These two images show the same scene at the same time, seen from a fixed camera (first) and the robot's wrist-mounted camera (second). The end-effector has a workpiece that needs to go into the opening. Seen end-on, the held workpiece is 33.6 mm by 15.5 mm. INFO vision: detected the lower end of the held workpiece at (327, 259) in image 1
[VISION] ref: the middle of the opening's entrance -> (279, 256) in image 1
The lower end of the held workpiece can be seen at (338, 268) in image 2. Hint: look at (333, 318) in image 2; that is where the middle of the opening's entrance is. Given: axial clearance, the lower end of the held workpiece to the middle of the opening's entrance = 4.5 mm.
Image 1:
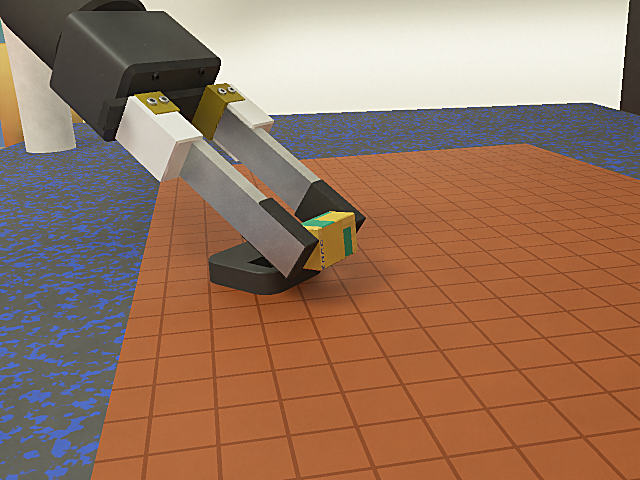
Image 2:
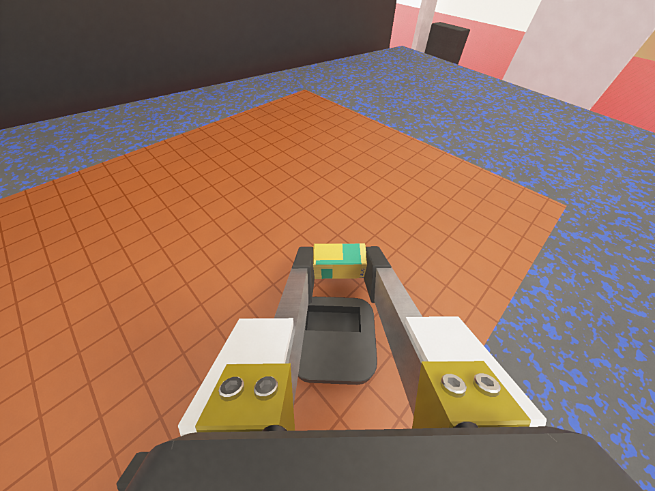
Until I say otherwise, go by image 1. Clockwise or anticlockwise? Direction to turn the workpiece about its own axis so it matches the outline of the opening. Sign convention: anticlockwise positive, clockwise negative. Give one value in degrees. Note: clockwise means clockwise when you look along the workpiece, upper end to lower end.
-3
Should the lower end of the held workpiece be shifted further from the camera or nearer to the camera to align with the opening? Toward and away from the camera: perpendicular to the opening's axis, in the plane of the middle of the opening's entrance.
further
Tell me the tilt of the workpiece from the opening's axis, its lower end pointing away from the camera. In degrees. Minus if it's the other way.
-3
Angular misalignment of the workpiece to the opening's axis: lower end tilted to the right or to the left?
right
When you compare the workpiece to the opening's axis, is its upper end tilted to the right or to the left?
left
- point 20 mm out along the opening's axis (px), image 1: (277, 220)
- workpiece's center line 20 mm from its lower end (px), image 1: (323, 221)
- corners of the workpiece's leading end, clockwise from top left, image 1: (297, 268), (333, 249), (356, 252), (321, 270)
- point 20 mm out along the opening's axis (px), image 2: (333, 305)
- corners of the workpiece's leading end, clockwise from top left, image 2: (316, 260), (361, 259), (362, 277), (315, 278)
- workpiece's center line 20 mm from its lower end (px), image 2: (339, 254)
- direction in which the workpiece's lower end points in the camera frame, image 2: [-0.01, 0.56, 0.83]
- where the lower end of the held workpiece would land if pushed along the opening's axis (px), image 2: (338, 272)
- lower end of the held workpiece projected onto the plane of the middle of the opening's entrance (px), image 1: (327, 268)
